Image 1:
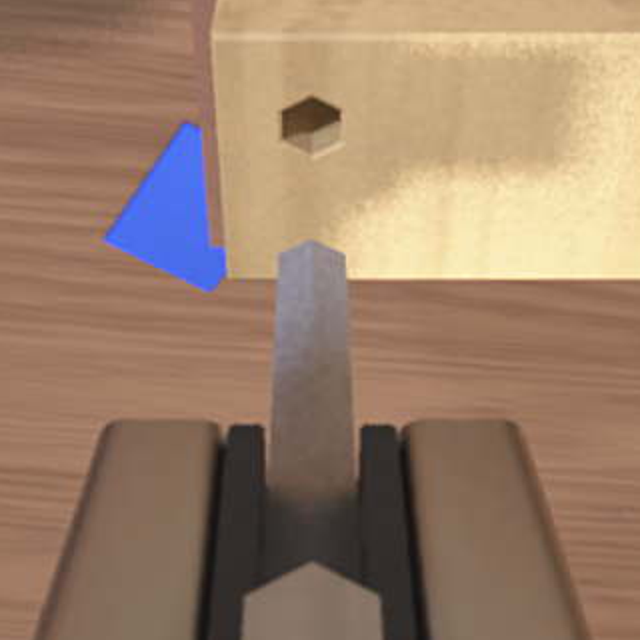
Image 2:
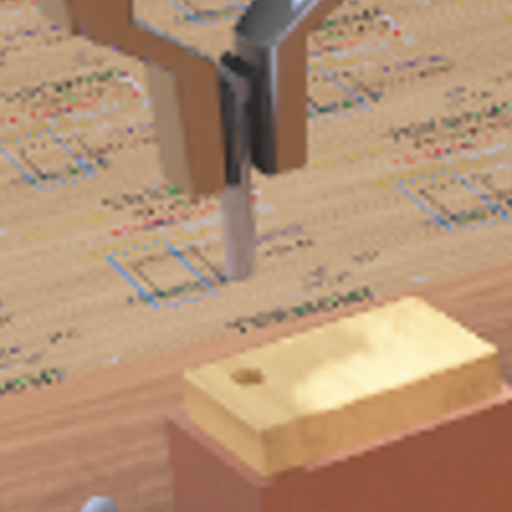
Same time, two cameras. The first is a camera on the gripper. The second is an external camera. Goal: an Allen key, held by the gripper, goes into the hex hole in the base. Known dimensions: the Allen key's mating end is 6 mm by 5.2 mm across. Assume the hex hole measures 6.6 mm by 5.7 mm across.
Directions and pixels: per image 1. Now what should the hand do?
It's lined up and straight, so guide it straight in.
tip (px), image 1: (312, 266)
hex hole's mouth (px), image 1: (312, 128)
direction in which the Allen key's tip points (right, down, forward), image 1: [0.00, -0.58, 0.81]
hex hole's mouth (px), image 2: (250, 376)
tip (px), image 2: (242, 276)
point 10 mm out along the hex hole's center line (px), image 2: (247, 329)
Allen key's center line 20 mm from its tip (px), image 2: (235, 177)
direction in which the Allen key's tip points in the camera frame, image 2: [0.06, 0.89, 0.45]
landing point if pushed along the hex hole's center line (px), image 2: (250, 376)
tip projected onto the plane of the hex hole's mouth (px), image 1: (312, 127)
